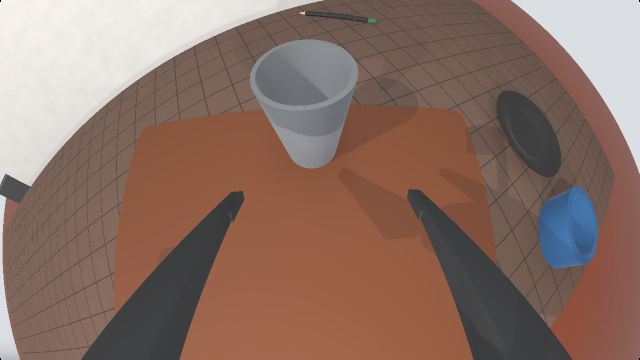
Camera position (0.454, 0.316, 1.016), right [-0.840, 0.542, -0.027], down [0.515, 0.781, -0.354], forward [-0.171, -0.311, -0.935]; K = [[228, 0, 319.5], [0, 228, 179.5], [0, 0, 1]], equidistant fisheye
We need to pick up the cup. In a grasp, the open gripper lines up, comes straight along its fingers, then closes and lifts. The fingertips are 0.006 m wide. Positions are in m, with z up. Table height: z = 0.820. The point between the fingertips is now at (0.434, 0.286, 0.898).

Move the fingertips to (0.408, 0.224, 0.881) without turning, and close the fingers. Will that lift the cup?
Yes.

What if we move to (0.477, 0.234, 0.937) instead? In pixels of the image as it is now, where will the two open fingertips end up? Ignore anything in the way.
(131, 137) and (284, 121)

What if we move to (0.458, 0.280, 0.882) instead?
(218, 213) and (364, 214)
